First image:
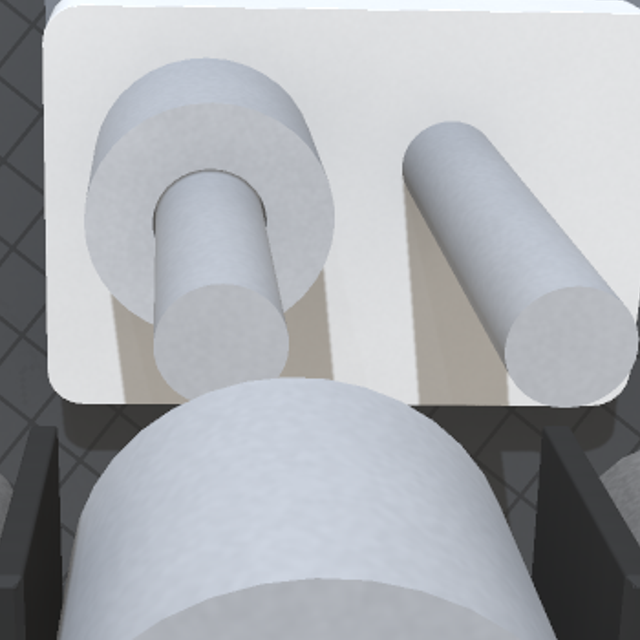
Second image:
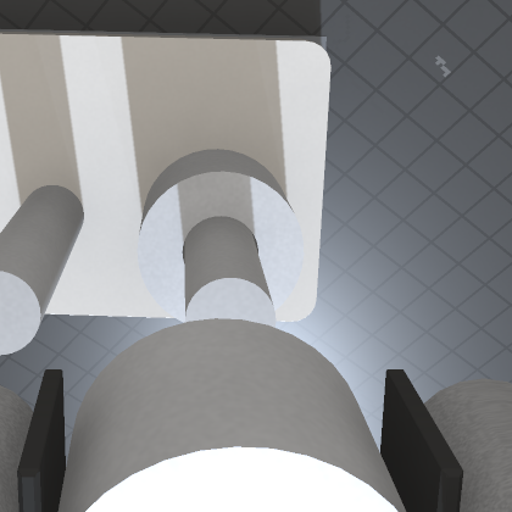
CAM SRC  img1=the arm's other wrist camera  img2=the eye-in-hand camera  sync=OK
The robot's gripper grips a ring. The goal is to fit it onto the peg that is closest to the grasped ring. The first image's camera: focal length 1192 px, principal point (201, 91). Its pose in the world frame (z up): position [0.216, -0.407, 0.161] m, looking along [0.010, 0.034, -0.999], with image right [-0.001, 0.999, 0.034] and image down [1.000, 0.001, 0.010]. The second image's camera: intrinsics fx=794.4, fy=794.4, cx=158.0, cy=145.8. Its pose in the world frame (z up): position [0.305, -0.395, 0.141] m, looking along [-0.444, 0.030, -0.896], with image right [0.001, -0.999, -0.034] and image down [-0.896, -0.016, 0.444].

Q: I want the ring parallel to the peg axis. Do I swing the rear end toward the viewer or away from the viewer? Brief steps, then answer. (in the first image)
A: If it were straight, the ring would be seen about 39° from end-on
It's seen about 36° from end-on
Its rear end leans 39 - 36 = 3° toward the viewer, so its leading end points away from the viewer
Final answer: away
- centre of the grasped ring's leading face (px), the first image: (290, 575)
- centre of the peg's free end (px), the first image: (221, 346)
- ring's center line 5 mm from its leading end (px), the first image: (296, 629)
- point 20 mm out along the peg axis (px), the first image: (234, 483)
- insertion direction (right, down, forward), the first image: [-0.03, -0.28, 0.96]
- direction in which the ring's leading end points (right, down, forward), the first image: [0.00, -0.23, 0.97]
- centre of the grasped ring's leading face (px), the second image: (218, 452)
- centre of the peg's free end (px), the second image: (230, 320)
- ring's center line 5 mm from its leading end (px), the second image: (222, 487)
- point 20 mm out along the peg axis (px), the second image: (241, 397)
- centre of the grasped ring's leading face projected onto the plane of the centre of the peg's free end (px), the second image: (207, 321)
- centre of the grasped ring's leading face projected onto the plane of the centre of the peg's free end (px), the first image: (255, 343)
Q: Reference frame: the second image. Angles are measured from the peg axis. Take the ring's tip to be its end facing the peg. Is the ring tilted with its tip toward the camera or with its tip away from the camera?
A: It's tilted 3° with its tip toward the camera.
